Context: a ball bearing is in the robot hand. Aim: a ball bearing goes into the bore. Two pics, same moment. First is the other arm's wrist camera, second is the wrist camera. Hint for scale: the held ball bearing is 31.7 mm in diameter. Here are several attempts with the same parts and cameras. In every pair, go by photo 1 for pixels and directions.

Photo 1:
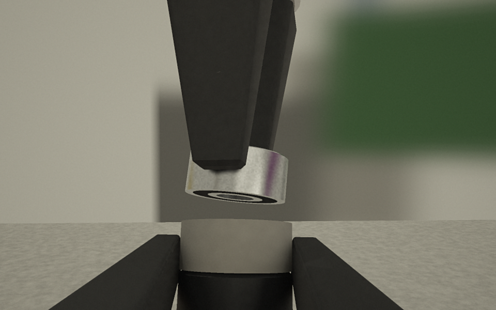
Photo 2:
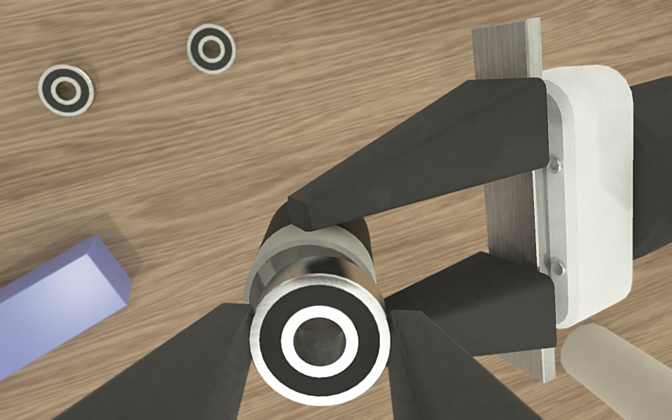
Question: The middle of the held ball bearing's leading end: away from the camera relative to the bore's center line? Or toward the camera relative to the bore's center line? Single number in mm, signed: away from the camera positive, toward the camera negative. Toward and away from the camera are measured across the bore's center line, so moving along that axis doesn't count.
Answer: -3
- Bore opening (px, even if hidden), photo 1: (236, 222)

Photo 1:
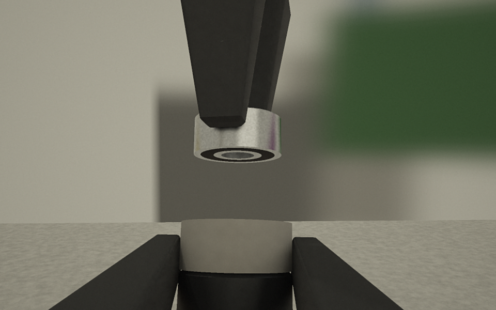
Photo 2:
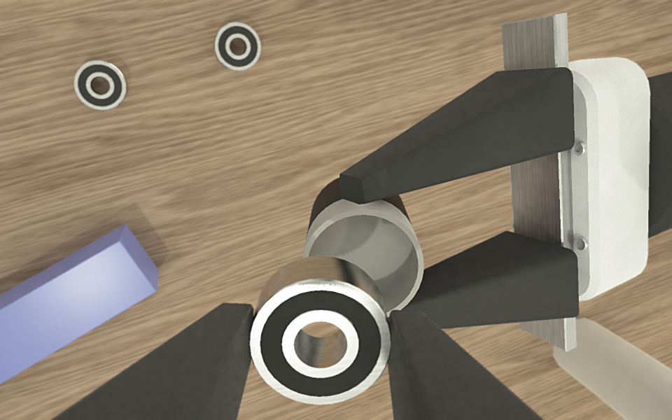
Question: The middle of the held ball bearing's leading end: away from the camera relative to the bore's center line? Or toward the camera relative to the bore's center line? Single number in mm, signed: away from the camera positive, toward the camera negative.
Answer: 11
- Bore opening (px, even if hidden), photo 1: (236, 222)

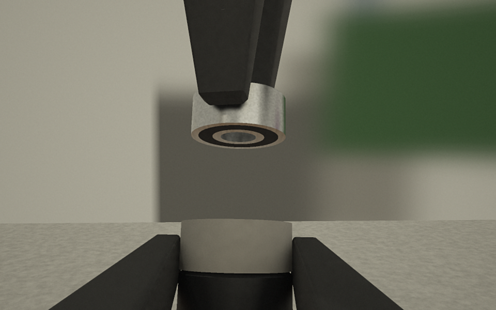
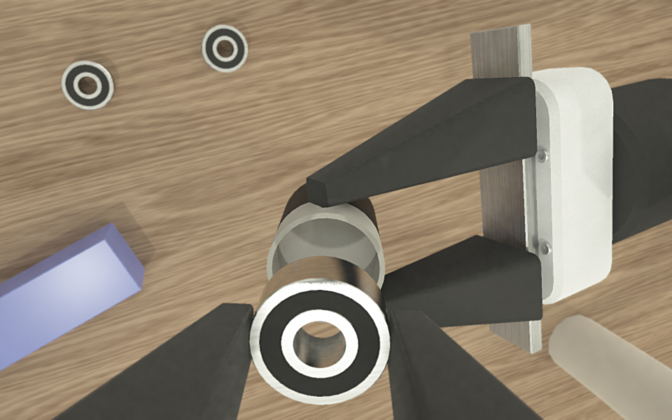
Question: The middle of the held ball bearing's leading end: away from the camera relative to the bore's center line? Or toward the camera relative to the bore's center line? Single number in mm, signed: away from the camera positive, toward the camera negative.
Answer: 0
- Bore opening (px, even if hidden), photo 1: (236, 222)

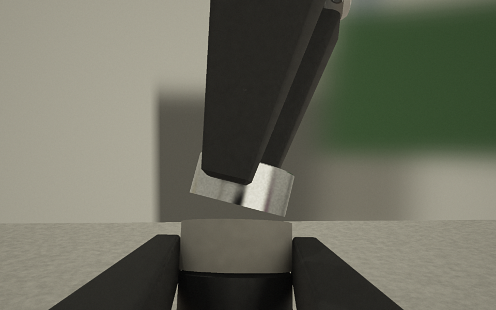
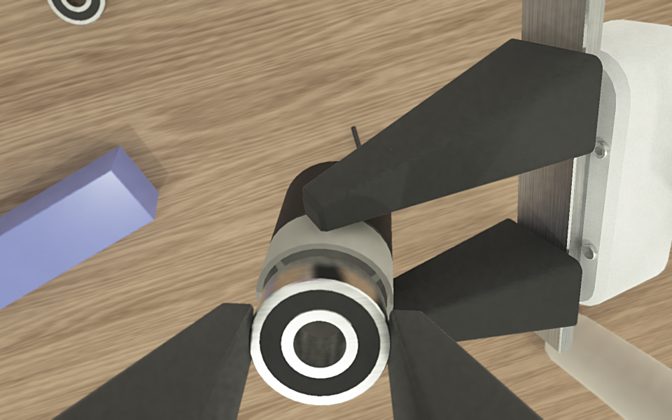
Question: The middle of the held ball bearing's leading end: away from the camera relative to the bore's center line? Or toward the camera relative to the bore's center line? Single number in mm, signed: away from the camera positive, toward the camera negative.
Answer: 0
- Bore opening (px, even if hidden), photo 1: (236, 222)

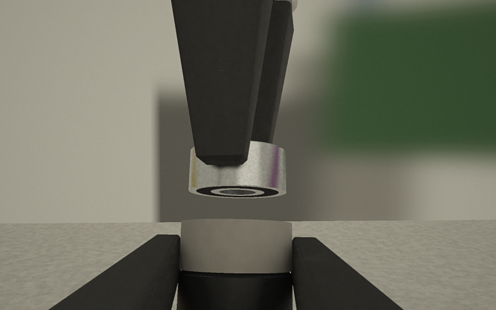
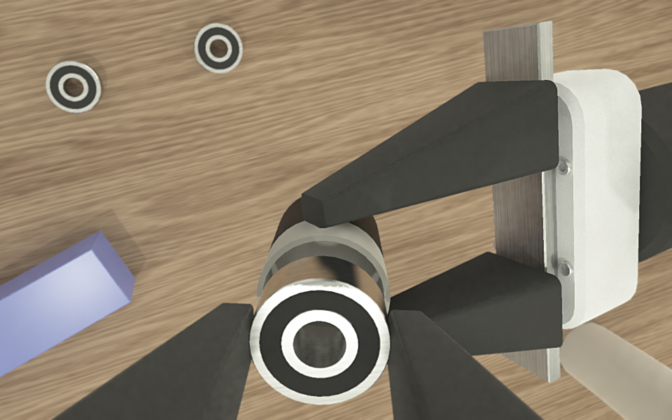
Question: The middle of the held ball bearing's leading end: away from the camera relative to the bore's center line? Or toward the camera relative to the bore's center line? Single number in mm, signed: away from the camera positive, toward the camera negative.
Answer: 0
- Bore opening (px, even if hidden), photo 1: (236, 222)
